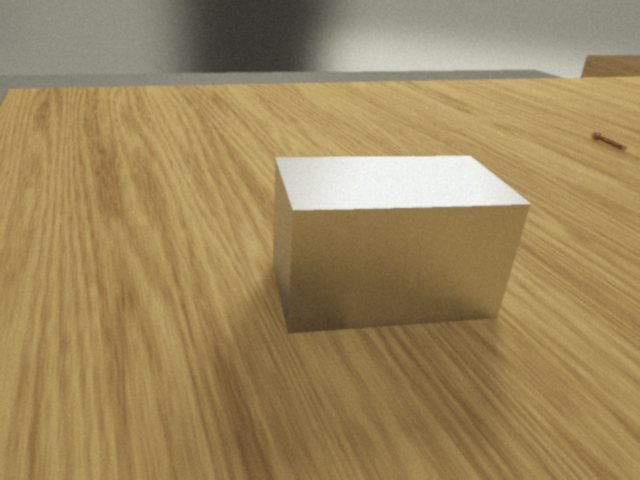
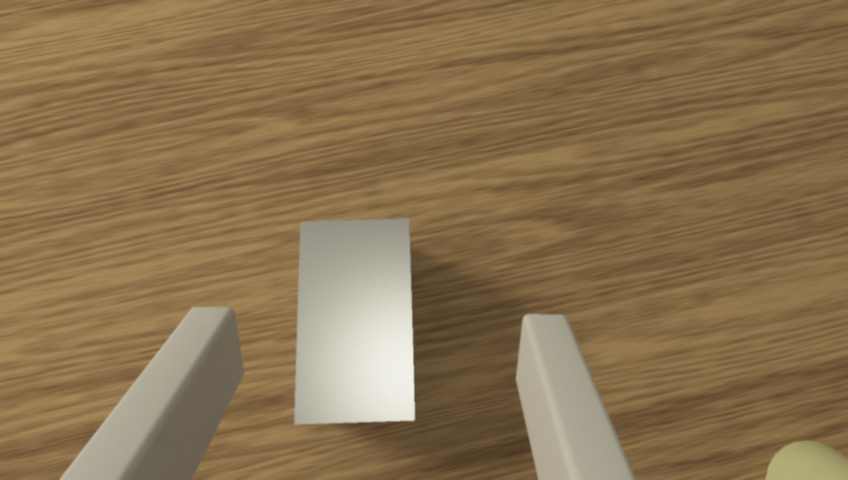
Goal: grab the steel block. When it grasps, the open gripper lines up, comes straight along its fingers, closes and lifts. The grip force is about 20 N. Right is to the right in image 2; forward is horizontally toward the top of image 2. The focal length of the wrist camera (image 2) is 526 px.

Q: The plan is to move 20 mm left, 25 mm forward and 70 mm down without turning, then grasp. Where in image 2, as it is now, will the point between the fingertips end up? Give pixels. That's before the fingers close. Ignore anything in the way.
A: [341, 289]

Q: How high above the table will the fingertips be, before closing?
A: 54 mm

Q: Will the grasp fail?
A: Yes.
